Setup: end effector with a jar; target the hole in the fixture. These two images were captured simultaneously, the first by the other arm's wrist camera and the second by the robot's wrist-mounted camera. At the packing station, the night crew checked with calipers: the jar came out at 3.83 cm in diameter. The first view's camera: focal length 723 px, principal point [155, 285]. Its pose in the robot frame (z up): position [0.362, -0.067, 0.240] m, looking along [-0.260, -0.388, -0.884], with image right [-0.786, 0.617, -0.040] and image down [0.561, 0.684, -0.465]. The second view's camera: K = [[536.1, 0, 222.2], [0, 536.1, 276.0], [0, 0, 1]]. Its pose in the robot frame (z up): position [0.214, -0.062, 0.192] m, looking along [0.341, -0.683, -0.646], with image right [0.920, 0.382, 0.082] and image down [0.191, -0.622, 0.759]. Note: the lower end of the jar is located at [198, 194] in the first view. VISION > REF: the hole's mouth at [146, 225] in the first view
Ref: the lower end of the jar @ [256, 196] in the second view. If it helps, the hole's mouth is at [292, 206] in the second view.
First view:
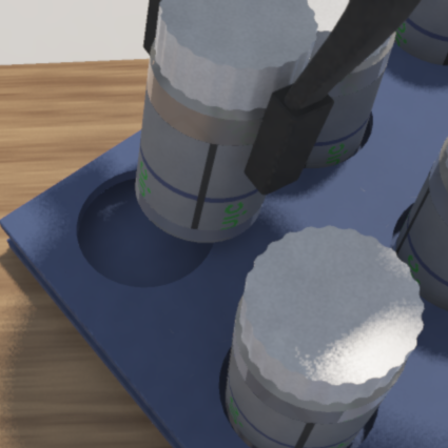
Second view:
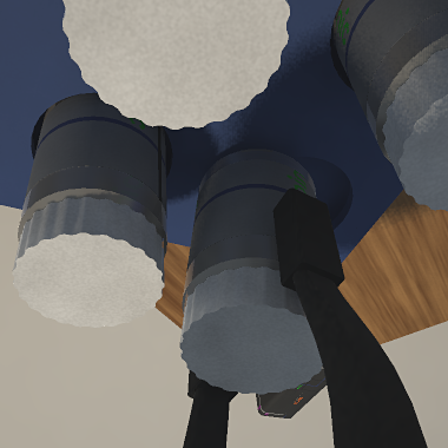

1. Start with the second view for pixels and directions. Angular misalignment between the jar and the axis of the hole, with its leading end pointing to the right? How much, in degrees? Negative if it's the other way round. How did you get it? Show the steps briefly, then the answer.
Leading end at [256, 196]
50 mm back along its center line: [254, 310]
If it were straight, that would be at [279, 319]
The difference has a component of 21.9 px to the left
At about 3.75 px/mm, that's 21.9 / 3.75 = 5.8 mm
Its rear end leans asin(5.8 / 50) = 7° that way, so its leading end points to the right
Answer: 7
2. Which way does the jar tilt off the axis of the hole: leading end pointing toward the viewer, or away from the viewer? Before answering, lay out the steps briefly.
Leading end at [256, 196]
50 mm back along its center line: [254, 310]
If it were straight, that would be at [279, 319]
The difference has a component of 11.8 px toward the viewer
At about 2.2 px/mm, that's 11.8 / 2.2 = 5.4 mm
Its rear end leans asin(5.4 / 50) = 6° that way, so its leading end points away from the viewer
Answer: Away
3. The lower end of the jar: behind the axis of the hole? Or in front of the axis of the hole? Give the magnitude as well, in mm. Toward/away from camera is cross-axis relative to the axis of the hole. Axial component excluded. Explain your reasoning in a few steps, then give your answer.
The second view: leading end at [256, 196], hole at [292, 206]
The first view: leading end at [198, 194], hole at [146, 225]
Let g be the gap along the axis, d the offset away from the second view's camera, and s the offset to the right in the second view
s ≈ -11.0 mm
In the second view it looks -6.1 mm out along the axis: 0.69 g + 0.72 d + 0.03 s = -6.1
In the first view it looks 16.5 mm across the axis (right is positive): -0.93 d - 0.36 s = 16.5
Solving: g = 5.7 mm, d = -13.5 mm
Answer: 13.5 mm in front
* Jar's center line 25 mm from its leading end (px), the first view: [211, 136]
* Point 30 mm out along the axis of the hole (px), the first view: [140, 165]
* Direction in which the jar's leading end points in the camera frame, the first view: [-0.10, 0.54, 0.84]
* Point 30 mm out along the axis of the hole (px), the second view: [307, 270]
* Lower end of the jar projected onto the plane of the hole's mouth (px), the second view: [254, 185]
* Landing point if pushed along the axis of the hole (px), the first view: [198, 205]
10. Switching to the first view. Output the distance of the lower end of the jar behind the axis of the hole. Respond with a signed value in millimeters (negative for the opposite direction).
6.6
